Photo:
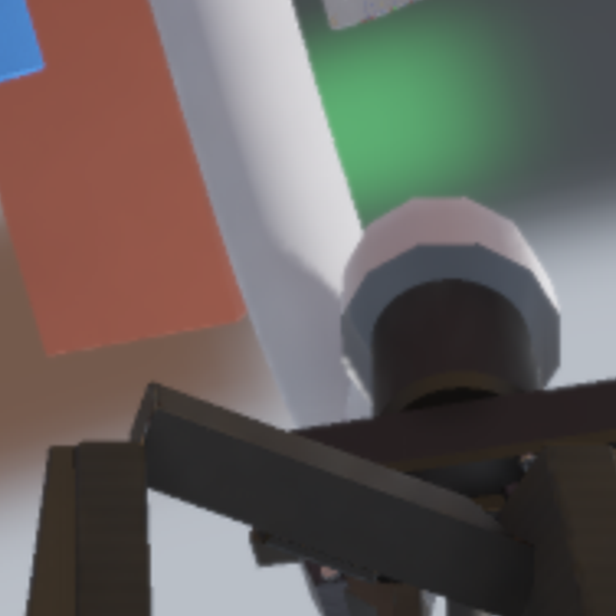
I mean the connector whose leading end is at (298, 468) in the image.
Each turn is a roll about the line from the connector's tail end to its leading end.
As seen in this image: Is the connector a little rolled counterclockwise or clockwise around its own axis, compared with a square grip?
Clockwise
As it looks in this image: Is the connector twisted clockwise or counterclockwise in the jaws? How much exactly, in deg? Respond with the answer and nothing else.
19.9° clockwise
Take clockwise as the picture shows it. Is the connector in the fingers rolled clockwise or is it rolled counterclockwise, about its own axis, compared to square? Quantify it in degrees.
19.9° clockwise
